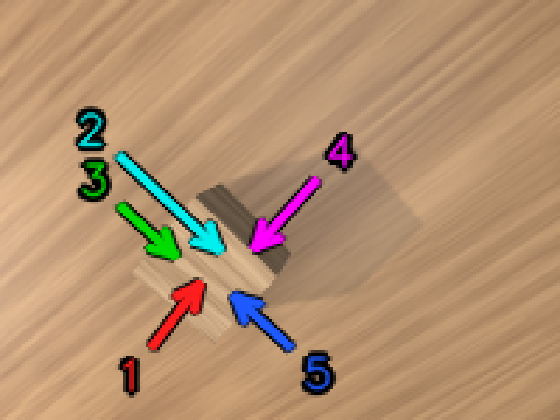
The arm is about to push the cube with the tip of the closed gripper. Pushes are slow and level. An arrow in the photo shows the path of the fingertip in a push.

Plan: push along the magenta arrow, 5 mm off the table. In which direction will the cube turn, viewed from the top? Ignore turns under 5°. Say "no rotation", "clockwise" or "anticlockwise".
clockwise
